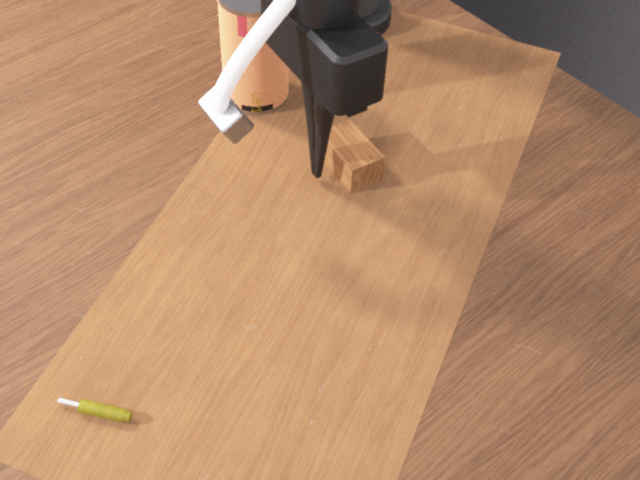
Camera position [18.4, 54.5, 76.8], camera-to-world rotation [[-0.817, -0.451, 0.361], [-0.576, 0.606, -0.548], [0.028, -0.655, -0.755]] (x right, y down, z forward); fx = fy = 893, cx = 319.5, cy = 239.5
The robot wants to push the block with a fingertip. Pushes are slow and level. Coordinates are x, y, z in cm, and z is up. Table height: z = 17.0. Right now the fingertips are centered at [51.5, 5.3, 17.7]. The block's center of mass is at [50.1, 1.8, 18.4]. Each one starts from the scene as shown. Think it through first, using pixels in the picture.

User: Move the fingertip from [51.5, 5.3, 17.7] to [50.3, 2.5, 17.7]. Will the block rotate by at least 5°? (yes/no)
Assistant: Center of mass: [350, 155]
Path: [316, 175] to [343, 163]
The line of the push goes through the center of mass.
That leaves almost no lever to turn it.
Answer: no

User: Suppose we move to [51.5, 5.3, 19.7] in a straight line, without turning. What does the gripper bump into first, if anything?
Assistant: Path of the gripper's tip: [316, 175] to [316, 159]
Height above the table: 0.7 cm to 2.7 cm
Nothing is in the way.
Answer: Nothing

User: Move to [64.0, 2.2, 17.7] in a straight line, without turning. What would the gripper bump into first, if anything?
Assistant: Path of the gripper's tip: [316, 175] to [232, 105]
Height above the table: 0.7 cm to 0.7 cm
After 9.1 cm, a finger hits the can at [246, 12].
Answer: The can

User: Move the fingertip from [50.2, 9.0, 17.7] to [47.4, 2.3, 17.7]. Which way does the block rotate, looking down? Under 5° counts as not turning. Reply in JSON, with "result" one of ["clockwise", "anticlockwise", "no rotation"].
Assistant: Center of mass: [350, 155]
Path: [304, 204] to [370, 176]
Looking along the push, its line passes 2.7 cm right of the center of mass.
Pushing on the right turns it counterclockwise.
Answer: {"result": "anticlockwise"}

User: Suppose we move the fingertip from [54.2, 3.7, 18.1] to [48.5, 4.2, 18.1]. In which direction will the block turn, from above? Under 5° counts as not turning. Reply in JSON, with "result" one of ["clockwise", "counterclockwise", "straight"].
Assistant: Center of mass: [350, 155]
Path: [303, 151] to [349, 180]
Looking along the push, its line passes 2.2 cm right of the center of mass.
Pushing on the right turns it counterclockwise.
Answer: {"result": "counterclockwise"}
